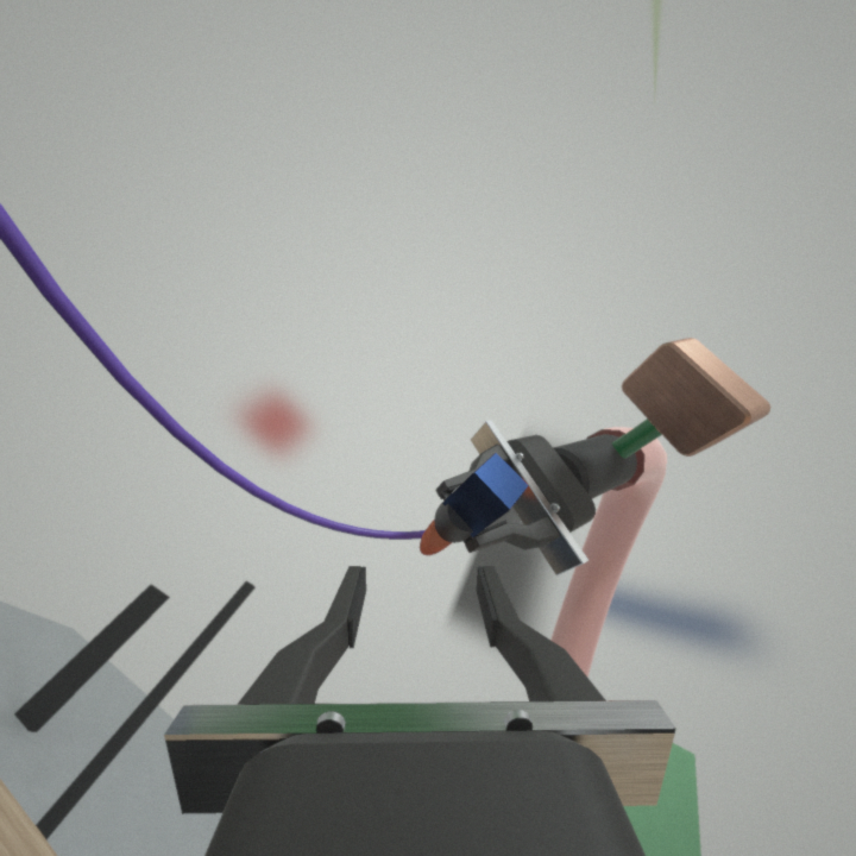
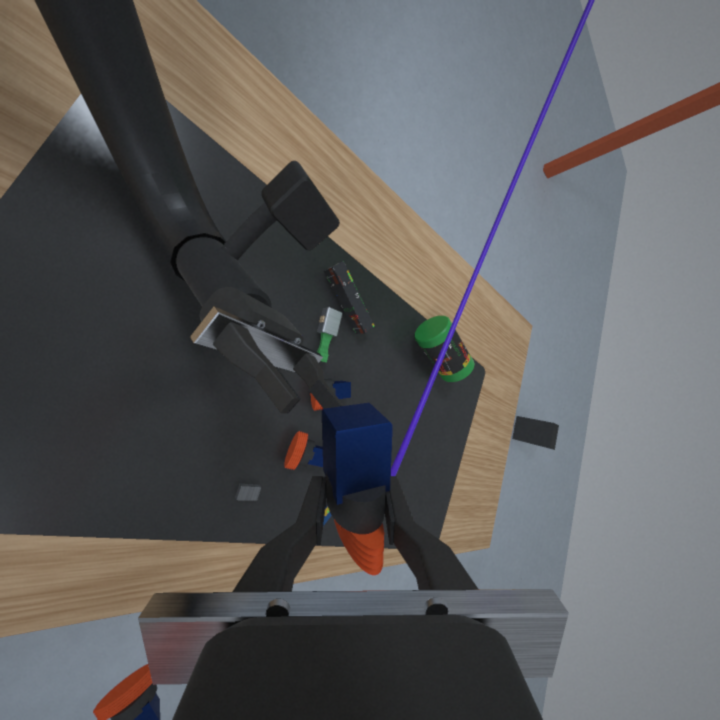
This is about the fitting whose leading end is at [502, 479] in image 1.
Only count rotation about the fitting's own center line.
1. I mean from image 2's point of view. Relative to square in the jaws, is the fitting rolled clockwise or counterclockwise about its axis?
Counterclockwise

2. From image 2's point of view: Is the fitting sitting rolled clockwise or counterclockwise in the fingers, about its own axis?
Counterclockwise

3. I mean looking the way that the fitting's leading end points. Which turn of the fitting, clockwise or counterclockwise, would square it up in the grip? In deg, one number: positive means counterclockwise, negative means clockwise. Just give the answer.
19.1

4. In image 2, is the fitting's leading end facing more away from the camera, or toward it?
Toward

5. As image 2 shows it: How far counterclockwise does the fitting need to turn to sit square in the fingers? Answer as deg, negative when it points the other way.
-19.1
